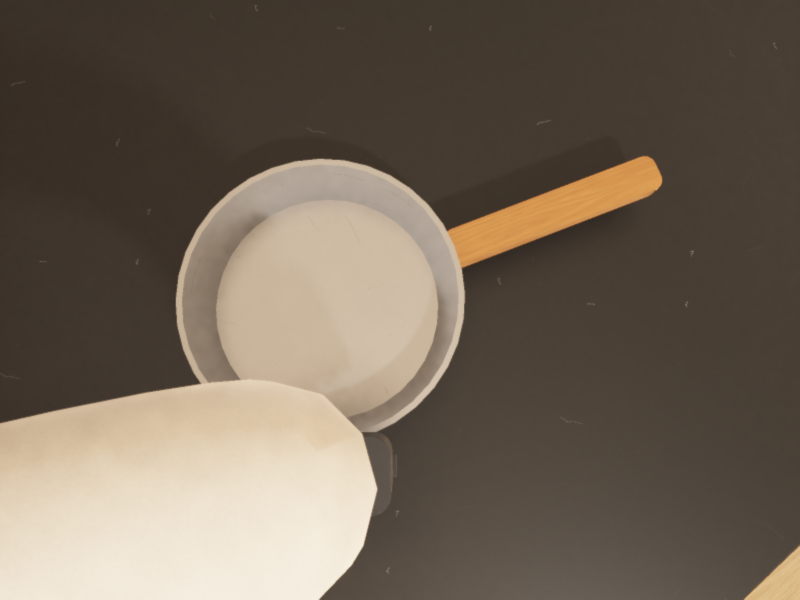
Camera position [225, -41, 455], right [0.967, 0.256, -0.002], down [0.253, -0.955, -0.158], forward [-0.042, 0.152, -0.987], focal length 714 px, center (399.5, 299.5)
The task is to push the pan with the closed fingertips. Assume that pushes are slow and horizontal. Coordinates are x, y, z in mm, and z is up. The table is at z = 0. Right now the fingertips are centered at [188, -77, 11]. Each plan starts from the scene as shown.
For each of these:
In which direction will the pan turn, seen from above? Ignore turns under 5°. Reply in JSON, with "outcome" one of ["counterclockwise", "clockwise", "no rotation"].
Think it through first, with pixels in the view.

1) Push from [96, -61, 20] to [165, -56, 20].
Center of mass: [339, 299]
Path: [186, 392] to [298, 413]
Looking along the push, its line passes 74 mm right of the center of mass.
Pushing on the right turns it counterclockwise.
Answer: {"outcome": "counterclockwise"}

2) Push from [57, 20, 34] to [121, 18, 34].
Center of mass: [339, 299]
Path: [159, 244] to [259, 273]
Looking along the push, its line passes 1 mm right of the center of mass.
That leaves almost no lever to turn it.
Answer: {"outcome": "no rotation"}

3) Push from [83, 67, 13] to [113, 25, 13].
Center of mass: [339, 299]
Path: [230, 193] to [257, 267]
Looking along the push, its line passes 41 mm right of the center of mass.
Pushing on the right turns it counterclockwise.
Answer: {"outcome": "counterclockwise"}
